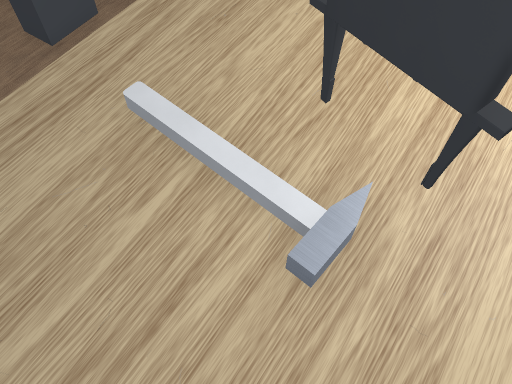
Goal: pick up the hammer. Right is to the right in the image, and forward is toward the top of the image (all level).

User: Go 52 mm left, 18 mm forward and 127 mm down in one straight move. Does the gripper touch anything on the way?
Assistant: Yes.
